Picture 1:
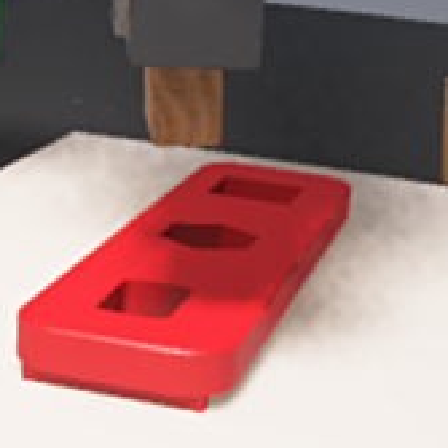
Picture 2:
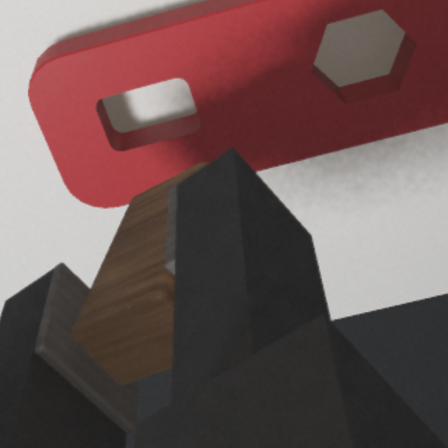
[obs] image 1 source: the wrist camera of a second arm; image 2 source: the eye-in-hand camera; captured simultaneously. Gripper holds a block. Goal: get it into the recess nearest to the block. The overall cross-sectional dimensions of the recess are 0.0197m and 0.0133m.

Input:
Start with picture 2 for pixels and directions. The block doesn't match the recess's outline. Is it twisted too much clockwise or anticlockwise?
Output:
anticlockwise
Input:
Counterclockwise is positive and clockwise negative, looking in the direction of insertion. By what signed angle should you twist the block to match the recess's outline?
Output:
-22°
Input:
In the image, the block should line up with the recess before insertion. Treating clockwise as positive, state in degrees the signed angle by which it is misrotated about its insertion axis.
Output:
-22°
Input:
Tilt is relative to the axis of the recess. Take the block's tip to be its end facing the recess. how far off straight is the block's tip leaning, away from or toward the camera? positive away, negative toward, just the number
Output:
-5°
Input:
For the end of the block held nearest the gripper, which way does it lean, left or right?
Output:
left
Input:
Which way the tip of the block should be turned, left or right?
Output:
It should be turned to the left.
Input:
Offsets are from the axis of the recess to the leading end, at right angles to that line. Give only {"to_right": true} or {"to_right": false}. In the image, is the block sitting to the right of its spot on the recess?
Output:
{"to_right": true}
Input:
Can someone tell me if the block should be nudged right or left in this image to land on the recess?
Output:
It should be nudged left.
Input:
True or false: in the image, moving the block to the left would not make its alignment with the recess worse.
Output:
True
